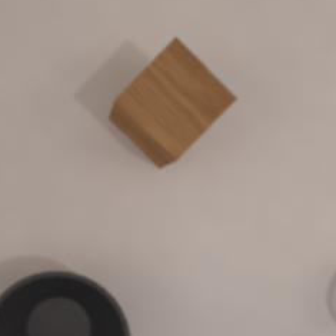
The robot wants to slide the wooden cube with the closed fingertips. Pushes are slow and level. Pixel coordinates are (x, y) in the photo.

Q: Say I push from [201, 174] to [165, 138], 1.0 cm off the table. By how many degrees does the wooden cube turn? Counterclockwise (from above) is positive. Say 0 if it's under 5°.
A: -21
